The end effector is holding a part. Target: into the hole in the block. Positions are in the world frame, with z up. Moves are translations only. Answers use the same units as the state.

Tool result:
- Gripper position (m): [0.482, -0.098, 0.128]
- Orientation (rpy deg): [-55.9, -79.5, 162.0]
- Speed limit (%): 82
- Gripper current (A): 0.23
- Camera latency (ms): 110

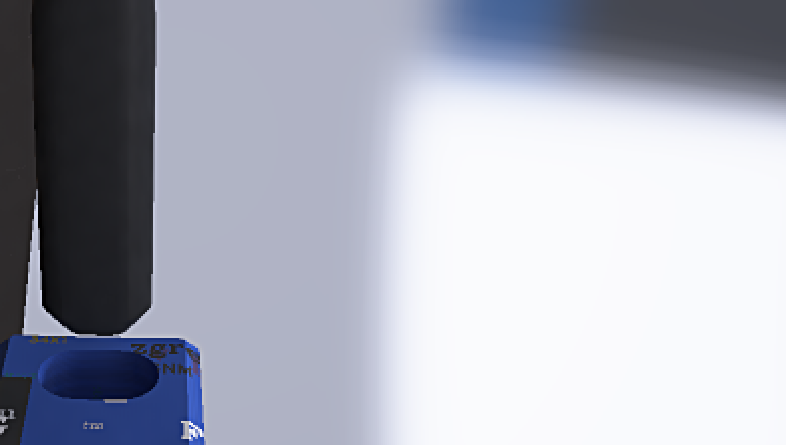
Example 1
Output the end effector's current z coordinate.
0.128 m
